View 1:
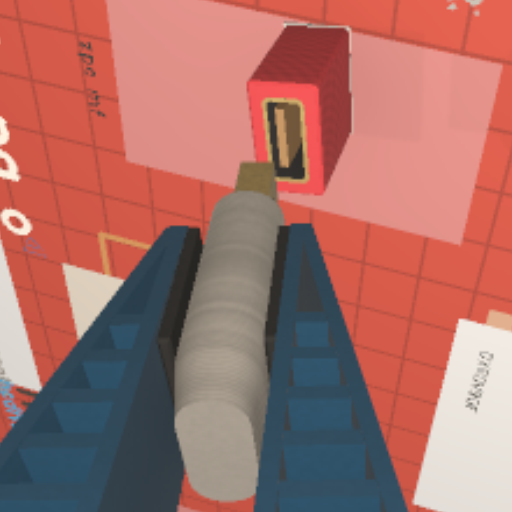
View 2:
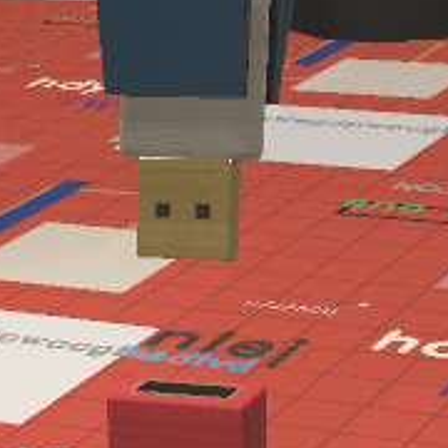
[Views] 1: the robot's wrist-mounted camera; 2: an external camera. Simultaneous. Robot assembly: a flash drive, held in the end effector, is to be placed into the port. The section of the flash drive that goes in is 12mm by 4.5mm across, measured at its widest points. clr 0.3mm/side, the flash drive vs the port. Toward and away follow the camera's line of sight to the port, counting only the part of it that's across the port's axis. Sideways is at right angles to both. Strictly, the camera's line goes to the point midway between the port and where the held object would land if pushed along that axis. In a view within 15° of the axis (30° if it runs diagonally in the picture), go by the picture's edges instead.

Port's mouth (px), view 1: [286, 141]
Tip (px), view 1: [261, 200]
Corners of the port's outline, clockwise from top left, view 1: [266, 101], [299, 103], [305, 179], [274, 176]
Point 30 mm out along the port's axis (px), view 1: [222, 258]
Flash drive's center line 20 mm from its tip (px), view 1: [246, 290]
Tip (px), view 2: [187, 259]
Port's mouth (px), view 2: [186, 389]
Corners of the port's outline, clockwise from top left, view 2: [133, 391], [147, 380], [239, 387], [227, 398]
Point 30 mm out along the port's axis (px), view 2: [182, 146]
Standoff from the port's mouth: 16.3 mm
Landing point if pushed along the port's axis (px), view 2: [189, 387]
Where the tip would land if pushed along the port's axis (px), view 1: [293, 142]
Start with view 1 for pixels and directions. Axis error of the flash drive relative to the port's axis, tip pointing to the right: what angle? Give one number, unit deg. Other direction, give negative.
-10
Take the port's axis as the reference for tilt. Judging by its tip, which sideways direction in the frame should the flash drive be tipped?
Right
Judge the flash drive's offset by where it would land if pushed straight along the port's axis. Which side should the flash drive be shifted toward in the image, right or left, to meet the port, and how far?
Left, 0.9 mm
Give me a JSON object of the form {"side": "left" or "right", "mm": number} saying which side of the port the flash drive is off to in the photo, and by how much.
{"side": "right", "mm": 0.9}
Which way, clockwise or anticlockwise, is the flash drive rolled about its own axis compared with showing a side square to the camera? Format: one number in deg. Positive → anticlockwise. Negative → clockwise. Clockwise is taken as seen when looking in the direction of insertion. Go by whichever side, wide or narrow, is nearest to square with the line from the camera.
14
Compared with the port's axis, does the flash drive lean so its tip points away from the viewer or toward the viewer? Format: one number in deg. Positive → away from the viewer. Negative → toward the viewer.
7
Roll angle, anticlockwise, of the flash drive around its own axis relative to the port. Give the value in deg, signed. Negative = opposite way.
0
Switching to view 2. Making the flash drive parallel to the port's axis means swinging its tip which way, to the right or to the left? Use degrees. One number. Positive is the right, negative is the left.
3
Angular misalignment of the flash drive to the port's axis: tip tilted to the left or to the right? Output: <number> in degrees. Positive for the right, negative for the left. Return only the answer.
-3
